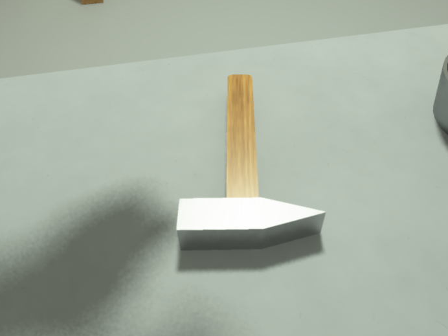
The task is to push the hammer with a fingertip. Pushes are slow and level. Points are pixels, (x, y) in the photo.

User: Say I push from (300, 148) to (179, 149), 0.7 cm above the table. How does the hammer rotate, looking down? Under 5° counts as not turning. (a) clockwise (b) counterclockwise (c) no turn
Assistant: b
